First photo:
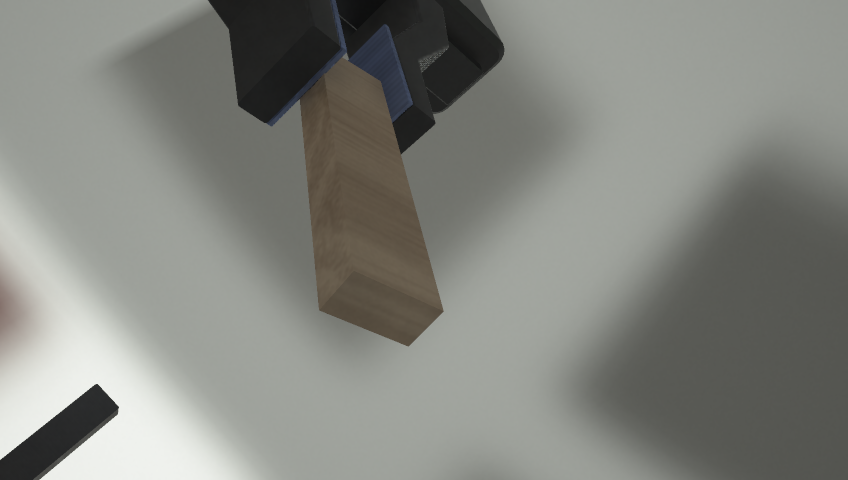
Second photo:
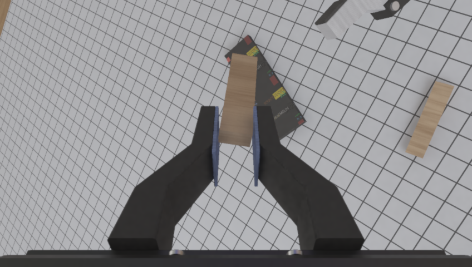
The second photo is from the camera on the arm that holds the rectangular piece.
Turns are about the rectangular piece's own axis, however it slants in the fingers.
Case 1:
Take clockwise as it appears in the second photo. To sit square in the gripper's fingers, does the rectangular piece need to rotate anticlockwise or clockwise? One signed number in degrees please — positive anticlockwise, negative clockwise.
8
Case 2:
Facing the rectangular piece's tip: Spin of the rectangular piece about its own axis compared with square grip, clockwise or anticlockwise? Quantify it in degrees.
anticlockwise, 8°
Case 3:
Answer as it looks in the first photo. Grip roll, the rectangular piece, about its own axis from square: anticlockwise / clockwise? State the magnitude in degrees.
anticlockwise, 8°
